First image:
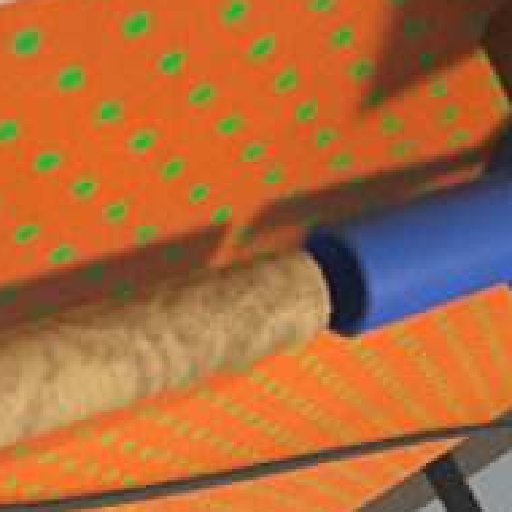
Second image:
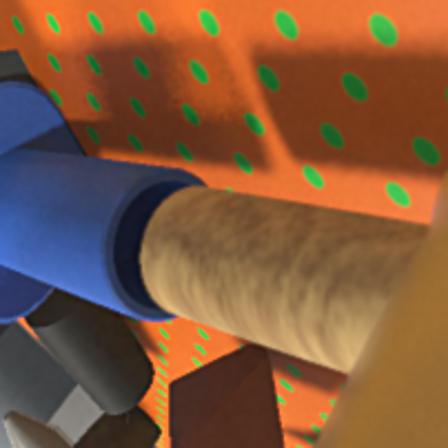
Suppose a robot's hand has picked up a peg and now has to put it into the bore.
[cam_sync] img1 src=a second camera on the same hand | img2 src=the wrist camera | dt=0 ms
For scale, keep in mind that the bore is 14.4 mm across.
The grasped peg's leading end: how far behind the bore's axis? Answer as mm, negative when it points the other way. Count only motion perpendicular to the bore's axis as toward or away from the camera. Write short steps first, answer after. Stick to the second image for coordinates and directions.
The second image: leading end at [194, 251], bore at [166, 245]
The first image: leading end at [299, 292], bore at [332, 281]
Let g be the gap along the axis, d the offset away from the second image's camera, and s the offset downward in the second image
s ≈ -0.1 mm
In the second image it looks 3.2 mm out along the axis: 0.53 g + 0.85 d = 3.2
In the first image it looks 5.1 mm out along the axis: 0.81 g - 0.28 d - 0.51 s = 5.1
Solving: g = 6.2 mm, d = -0.1 mm
So: -0.1
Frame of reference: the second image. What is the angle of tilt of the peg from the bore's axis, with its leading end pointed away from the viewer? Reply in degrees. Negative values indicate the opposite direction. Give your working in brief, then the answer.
If it were straight, the peg would be seen about 34° from end-on
It's seen about 34° from end-on
Its tail end leans 34 - 34 = 0°
So: 0
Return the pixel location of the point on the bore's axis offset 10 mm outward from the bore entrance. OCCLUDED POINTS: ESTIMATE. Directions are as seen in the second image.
[212, 257]
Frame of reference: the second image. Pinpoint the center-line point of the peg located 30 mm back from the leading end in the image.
[378, 297]
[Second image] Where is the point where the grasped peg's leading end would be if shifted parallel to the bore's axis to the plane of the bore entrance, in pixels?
[166, 244]
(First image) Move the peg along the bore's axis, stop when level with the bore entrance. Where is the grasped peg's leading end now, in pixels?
[332, 281]
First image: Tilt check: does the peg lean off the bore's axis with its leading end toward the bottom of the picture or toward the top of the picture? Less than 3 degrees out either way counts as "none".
none
